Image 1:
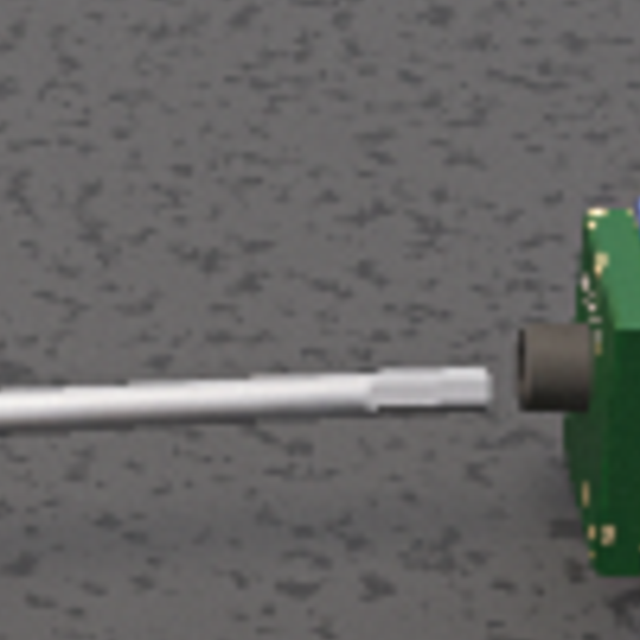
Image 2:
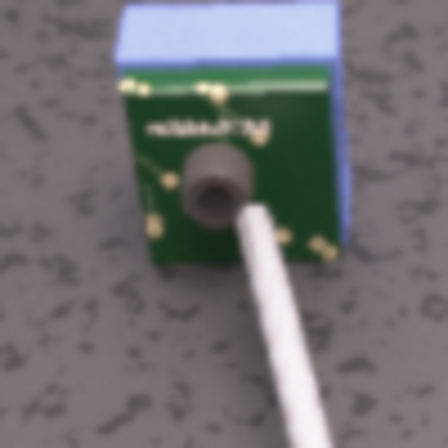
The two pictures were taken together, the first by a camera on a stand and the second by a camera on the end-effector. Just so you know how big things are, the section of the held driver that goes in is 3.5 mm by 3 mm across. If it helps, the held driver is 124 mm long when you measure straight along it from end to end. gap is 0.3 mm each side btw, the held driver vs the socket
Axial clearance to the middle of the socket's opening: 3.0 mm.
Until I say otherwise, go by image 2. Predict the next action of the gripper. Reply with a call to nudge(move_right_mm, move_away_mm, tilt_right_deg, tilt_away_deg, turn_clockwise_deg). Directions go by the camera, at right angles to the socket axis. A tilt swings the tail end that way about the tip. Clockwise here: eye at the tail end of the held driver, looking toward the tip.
nudge(-3.9, 0.7, -10, 2, -5)
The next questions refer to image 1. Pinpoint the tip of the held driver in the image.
(487, 389)
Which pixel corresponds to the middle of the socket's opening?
(520, 366)
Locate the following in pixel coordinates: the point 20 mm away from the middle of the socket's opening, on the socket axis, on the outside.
(268, 359)
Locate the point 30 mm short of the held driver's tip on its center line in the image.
(113, 407)
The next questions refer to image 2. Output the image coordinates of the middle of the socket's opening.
(216, 201)
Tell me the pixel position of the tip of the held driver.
(253, 217)
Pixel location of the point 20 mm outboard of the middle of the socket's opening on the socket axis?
(204, 323)
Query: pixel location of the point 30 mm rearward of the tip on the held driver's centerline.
(300, 404)
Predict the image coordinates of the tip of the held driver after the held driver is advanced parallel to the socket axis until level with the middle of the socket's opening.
(255, 200)
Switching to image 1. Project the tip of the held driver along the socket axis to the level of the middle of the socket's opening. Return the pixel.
(525, 390)
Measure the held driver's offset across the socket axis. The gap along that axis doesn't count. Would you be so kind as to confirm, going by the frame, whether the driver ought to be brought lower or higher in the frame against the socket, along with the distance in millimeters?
Higher, 2 mm
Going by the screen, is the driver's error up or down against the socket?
The error is down on the screen.
